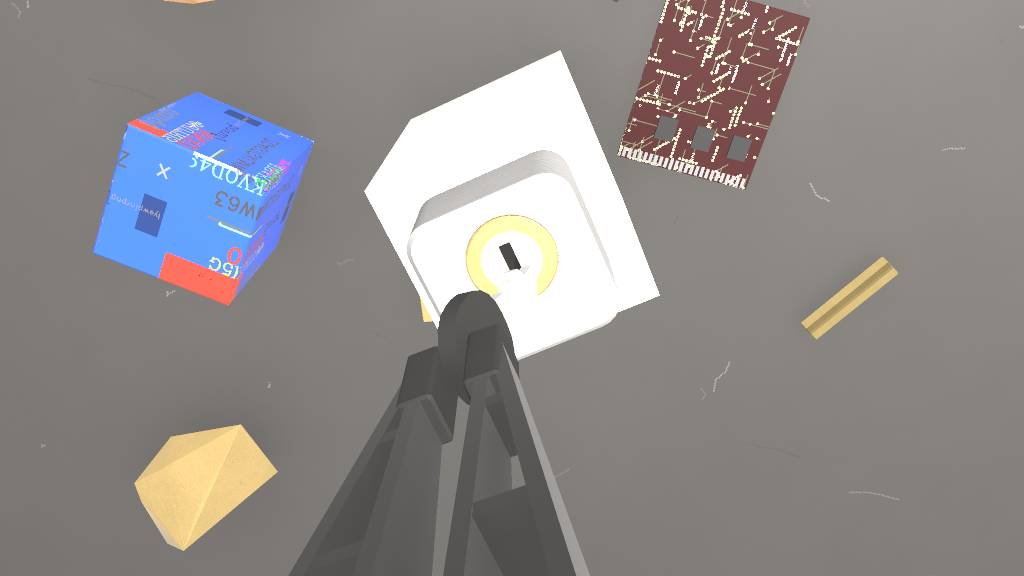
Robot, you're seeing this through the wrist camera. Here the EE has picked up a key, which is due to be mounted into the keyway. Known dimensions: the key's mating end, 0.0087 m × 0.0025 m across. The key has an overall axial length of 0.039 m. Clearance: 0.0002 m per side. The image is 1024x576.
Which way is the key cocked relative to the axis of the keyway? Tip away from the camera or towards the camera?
towards
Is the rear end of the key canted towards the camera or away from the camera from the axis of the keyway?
away
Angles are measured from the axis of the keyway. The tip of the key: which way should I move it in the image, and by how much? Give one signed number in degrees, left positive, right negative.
18°
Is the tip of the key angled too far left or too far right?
Too far right
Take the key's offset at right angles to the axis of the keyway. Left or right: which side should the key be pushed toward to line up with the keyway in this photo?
left
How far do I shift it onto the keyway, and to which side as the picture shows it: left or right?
3.8 mm to the left
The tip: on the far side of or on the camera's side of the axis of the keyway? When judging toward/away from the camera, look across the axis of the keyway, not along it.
camera's side
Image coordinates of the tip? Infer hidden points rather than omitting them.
(528, 271)
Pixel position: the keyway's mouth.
(511, 260)
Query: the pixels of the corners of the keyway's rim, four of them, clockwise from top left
(498, 246), (509, 241), (525, 275), (514, 279)
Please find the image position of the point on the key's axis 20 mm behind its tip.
(496, 320)
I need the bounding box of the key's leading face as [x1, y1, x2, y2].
[521, 264, 536, 278]
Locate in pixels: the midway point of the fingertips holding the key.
(463, 360)
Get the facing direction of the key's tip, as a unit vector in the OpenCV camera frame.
[0.32, -0.48, 0.81]
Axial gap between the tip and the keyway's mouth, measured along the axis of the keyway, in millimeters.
24.3 mm
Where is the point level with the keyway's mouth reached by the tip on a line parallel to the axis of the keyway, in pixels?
(528, 235)
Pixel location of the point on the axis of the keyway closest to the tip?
(510, 300)
